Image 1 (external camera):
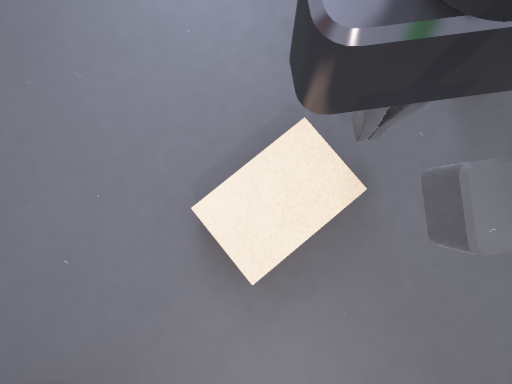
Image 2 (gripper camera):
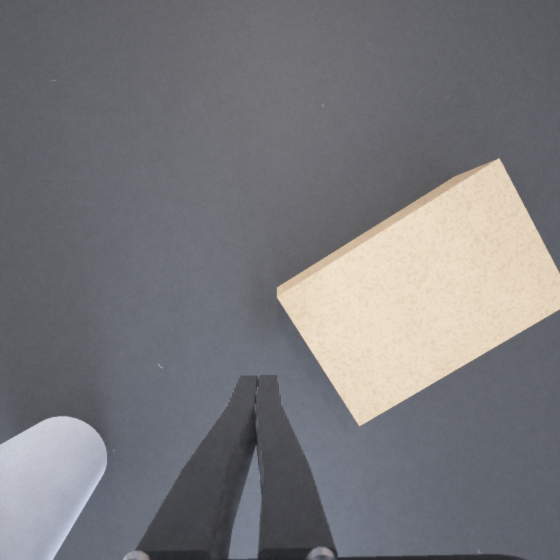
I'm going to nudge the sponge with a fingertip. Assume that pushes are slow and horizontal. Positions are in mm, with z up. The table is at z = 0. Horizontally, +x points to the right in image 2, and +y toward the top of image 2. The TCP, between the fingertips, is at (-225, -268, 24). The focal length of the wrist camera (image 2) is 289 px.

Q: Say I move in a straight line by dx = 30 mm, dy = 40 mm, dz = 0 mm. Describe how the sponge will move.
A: It slides, and turns clockwise by about 15° (seen from above).
